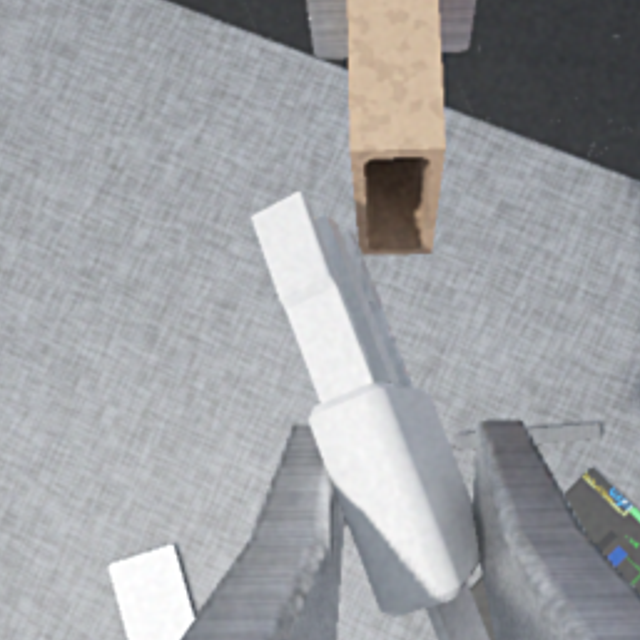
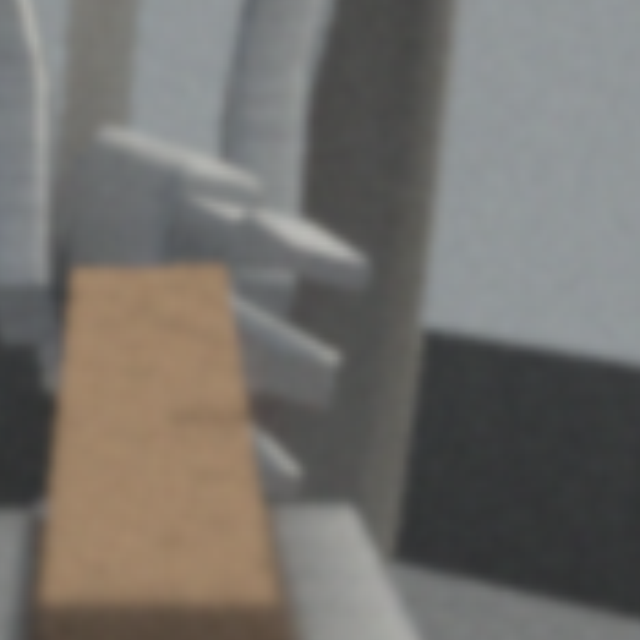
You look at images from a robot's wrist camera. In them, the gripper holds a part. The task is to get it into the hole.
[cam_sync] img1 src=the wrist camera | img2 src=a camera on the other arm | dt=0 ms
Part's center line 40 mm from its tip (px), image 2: (123, 267)
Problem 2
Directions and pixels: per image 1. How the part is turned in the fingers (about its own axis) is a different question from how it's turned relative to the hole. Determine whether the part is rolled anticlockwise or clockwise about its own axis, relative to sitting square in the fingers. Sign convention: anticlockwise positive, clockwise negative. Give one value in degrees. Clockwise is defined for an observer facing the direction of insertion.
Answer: 17
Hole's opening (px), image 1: (396, 209)
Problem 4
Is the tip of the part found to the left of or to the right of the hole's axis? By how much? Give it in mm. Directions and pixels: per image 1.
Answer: Left, 11.3 mm
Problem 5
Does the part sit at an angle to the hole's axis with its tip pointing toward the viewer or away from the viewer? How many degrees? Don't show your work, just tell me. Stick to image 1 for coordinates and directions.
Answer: Toward, 7°
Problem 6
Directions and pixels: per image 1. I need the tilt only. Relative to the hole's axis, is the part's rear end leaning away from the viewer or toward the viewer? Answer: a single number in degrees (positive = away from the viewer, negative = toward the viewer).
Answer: 7
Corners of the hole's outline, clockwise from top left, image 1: (363, 158), (432, 156), (422, 249), (368, 251)
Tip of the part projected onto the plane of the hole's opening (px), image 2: (302, 396)
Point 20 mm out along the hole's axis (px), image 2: (147, 323)
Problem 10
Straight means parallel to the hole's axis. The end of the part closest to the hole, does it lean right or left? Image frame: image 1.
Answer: It leans left.
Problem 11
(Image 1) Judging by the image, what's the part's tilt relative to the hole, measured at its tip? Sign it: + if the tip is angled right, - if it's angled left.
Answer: -20°
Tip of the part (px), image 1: (307, 226)
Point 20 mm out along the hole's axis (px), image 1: (401, 357)
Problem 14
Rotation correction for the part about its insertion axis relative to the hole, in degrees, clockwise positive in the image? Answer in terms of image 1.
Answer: +18
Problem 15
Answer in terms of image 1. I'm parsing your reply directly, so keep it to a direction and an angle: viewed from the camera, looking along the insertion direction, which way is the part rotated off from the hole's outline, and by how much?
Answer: counterclockwise 18°
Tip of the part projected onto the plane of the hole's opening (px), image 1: (307, 201)
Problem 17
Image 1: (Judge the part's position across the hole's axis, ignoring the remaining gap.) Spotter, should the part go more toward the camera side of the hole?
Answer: No
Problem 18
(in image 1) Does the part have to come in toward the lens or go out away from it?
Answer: out
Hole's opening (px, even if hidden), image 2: (149, 427)
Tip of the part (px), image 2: (297, 376)
